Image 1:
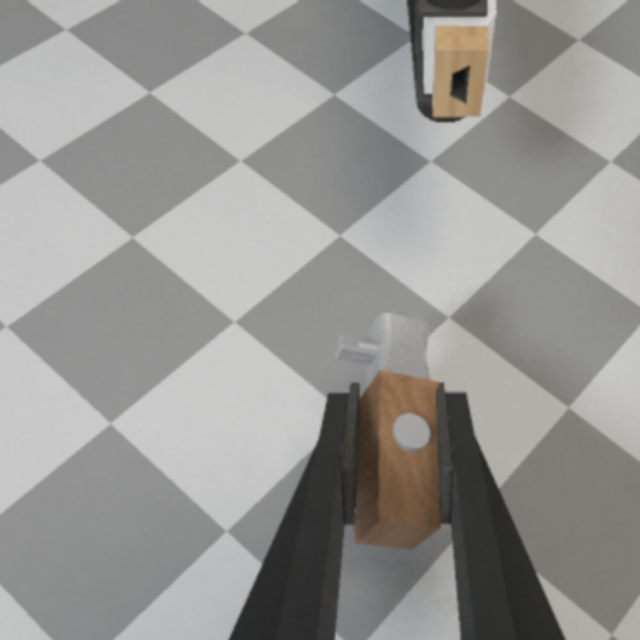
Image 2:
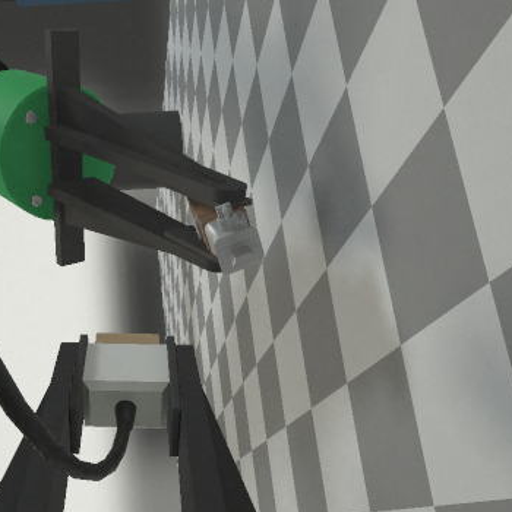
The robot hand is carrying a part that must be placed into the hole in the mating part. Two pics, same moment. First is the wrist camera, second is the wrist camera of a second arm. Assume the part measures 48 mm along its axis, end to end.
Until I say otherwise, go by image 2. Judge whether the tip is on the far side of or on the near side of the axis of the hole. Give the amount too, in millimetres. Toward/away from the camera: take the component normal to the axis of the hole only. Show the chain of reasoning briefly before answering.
Image 2: tip at (243,258), hole at (127,349)
Image 1: tip at (396,314), hole at (459,85)
Let g be the gap along the axis, d the offset away from image 2's camera, and s the offset to the right in image 2
s ≈ 33.3 mm
In image 2 it looks 26.2 mm out along the axis: 0.52 g - 0.83 d + 0.19 s = 26.2
In image 1 it looks 42.3 mm out along the axis: 0.68 g + 0.23 d + 0.7 s = 42.3
Solving: g = 29.7 mm, d = -5.3 mm
Answer: 5.3 mm to the near side
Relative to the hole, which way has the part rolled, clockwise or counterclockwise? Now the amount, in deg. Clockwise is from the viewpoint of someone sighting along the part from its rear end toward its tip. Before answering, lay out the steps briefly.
Across its tip, its midline runs from (232,262) to (255,253)
Matched to the hole, that would run from (232,258) to (255,257)
So it's rolled about 22° clockwise
Answer: 22° clockwise
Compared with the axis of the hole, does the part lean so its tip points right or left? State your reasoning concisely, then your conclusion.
Tip at (243,258)
30 mm back along its center line: (220,221)
If it were straight, that would be at (229,221)
The difference has a component of 9.3 px left
At about 3.19 px/mm, that's 9.3 / 3.19 = 2.9 mm
Its rear end leans asin(2.9 / 30) = 6° that way, so its tip points right
Answer: right
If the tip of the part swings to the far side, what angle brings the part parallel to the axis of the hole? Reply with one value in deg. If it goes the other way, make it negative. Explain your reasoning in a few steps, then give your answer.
Tip at (243,258)
30 mm back along its center line: (220,221)
If it were straight, that would be at (229,221)
The difference has a component of 1.9 px to the near side
At about 3.01 px/mm, that's 1.9 / 3.01 = 0.6 mm
Its rear end leans asin(0.6 / 30) = 1° that way, so its tip points to the far side
Answer: -1
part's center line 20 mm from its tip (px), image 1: (396,398)
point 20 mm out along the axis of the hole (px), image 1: (463,171)
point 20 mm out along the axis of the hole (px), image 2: (128,311)
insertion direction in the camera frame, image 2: [-0.01, 0.53, -0.85]
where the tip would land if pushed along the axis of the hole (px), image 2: (262,308)
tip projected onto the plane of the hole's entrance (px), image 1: (395,198)
